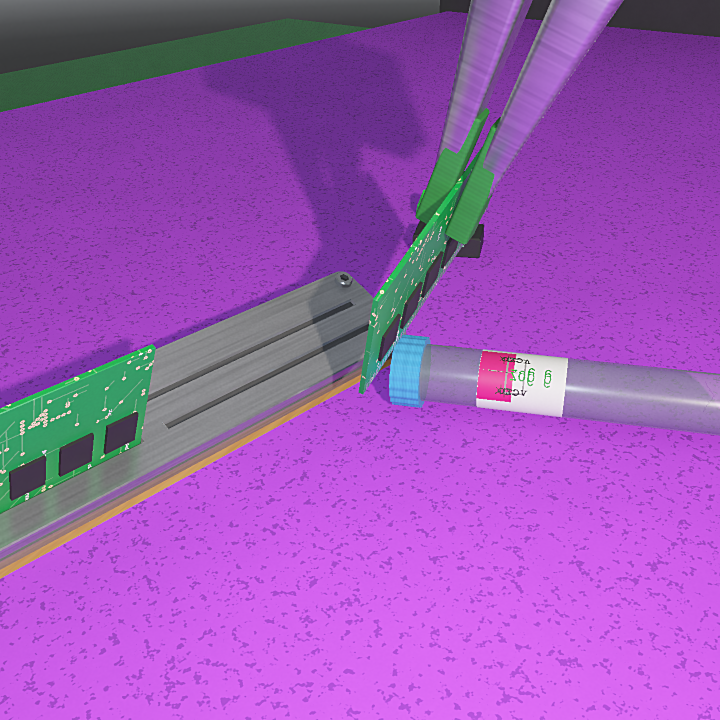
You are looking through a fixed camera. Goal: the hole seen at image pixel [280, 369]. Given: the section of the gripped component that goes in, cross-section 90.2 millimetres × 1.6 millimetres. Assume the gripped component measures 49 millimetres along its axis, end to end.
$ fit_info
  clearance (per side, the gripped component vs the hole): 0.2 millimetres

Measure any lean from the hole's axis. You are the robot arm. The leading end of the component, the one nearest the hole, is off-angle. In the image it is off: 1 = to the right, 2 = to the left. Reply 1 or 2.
1

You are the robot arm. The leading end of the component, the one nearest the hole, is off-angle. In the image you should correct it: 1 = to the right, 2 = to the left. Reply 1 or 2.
2

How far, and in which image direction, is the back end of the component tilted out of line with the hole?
8° to the left

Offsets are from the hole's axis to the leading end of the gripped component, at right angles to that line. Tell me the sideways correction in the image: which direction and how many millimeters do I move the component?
Left, 36.3 mm

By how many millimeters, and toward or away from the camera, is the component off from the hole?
25.5 mm away from the camera.

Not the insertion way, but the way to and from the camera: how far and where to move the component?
25.5 mm closer to the camera

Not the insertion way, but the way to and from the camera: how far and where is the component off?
25.5 mm too far from the camera

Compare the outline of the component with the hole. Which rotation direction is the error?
Counterclockwise

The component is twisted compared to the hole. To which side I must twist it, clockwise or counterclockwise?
Clockwise

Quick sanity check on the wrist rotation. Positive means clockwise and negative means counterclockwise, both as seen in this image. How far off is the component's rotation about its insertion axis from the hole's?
-19°

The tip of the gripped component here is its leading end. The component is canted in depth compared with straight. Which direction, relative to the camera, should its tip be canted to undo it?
Toward the camera

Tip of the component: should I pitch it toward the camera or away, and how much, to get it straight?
Toward, 13°

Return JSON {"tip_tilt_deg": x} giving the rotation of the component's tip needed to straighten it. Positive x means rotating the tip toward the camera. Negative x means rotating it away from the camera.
{"tip_tilt_deg": 13}
